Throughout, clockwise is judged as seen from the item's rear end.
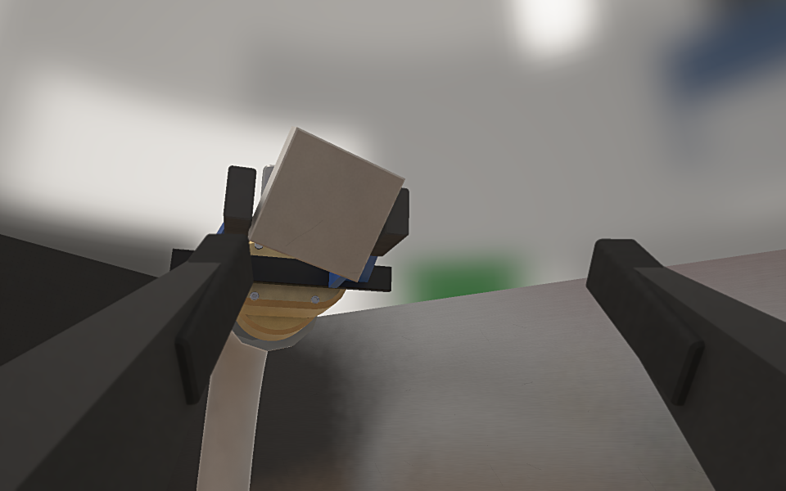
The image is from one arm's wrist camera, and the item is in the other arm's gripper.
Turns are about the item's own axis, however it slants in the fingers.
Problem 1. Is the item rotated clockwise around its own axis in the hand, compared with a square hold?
no
